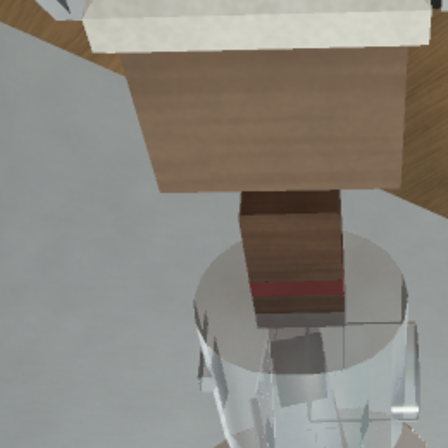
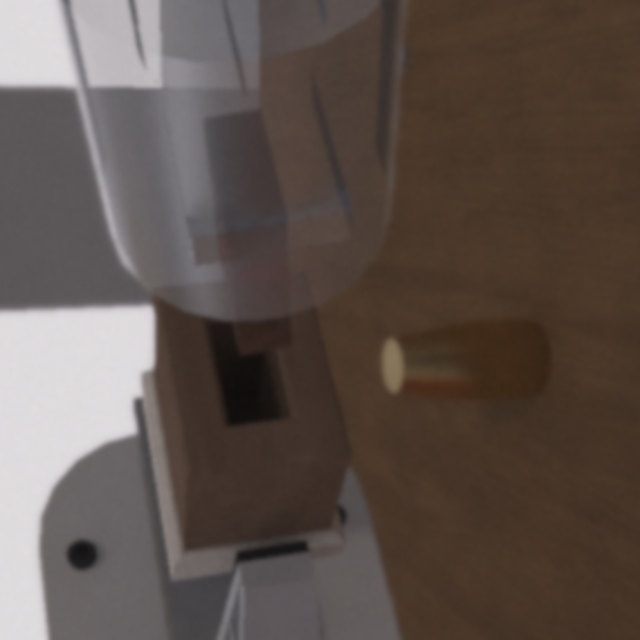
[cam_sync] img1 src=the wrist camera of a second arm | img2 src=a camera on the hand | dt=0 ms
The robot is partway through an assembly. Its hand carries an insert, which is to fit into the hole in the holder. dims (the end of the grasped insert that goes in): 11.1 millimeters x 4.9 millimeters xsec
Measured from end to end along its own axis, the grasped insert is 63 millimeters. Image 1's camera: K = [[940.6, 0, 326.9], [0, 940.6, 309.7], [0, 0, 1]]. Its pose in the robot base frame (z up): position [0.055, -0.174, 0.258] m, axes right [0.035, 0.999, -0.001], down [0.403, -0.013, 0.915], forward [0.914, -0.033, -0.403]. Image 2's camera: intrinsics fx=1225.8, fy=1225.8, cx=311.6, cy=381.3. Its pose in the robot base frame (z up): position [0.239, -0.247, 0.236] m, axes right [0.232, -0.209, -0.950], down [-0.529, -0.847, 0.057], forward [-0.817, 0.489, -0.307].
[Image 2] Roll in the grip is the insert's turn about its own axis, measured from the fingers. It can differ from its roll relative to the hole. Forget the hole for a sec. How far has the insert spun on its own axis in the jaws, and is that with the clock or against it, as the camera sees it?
13 degrees against the clock

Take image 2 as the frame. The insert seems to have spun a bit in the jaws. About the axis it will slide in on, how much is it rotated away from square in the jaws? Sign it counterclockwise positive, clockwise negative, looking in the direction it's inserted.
13°

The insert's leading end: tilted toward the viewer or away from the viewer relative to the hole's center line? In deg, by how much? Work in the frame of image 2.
1° away

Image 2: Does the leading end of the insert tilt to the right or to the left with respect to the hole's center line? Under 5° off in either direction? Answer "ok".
right

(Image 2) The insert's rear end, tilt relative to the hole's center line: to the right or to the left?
left

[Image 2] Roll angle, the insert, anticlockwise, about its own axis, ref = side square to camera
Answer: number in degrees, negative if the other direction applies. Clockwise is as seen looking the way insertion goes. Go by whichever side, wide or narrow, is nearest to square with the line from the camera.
7

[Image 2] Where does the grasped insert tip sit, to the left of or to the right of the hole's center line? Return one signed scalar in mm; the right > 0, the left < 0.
-0.1
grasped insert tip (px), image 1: (289, 198)
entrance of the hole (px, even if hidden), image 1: (282, 127)
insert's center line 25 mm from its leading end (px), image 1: (304, 332)
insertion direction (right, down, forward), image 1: [-0.03, -0.52, -0.85]
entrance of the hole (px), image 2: (249, 366)
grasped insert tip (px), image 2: (255, 305)
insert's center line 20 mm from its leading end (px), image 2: (244, 167)
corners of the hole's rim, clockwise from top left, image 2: (208, 319), (268, 312), (291, 415), (229, 423)
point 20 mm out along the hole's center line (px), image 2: (262, 249)
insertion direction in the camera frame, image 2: [-0.10, 0.52, 0.85]
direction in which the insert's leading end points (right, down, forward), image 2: [0.01, 0.51, 0.86]
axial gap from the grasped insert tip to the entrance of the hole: 11.3 mm
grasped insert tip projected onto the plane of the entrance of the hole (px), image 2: (248, 367)
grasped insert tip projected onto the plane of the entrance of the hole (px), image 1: (281, 128)

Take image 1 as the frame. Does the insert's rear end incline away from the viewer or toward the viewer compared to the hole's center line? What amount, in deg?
6° toward

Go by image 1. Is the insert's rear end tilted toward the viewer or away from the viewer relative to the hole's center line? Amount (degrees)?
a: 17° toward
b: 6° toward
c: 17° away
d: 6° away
b
